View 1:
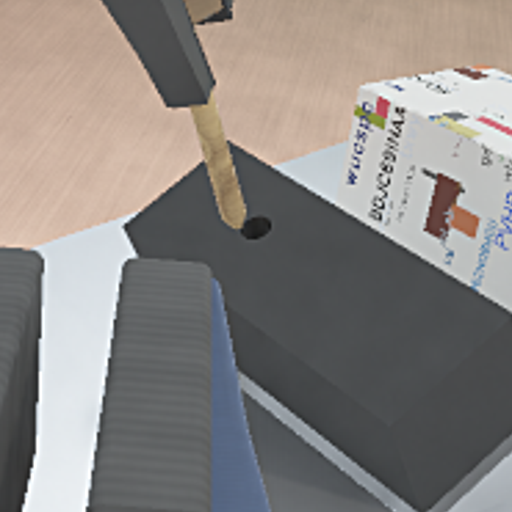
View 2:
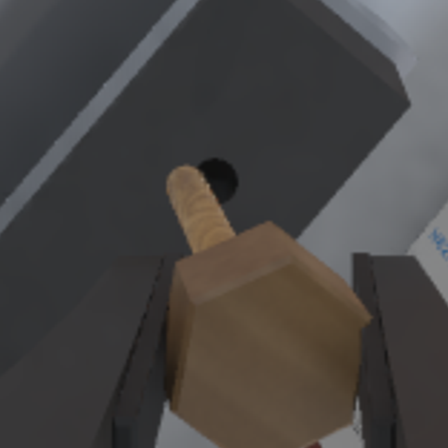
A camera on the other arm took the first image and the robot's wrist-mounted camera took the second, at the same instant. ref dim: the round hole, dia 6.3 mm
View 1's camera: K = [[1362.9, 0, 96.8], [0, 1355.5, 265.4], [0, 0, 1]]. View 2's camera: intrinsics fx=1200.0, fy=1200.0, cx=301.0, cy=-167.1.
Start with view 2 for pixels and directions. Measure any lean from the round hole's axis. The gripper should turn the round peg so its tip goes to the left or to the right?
So the tip goes to the right.
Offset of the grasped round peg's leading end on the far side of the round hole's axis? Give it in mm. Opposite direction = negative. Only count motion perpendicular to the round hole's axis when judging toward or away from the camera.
-0.7
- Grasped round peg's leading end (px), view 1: (237, 226)
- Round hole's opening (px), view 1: (256, 227)
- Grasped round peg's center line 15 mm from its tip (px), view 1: (218, 161)
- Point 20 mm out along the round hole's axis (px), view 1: (227, 157)
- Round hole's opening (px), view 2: (214, 181)
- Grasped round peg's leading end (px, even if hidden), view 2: (182, 178)
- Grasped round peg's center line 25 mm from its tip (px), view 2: (213, 243)
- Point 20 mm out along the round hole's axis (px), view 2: (202, 231)
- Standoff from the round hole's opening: 4.9 mm
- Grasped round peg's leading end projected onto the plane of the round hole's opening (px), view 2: (185, 167)
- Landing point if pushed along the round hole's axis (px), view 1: (244, 243)
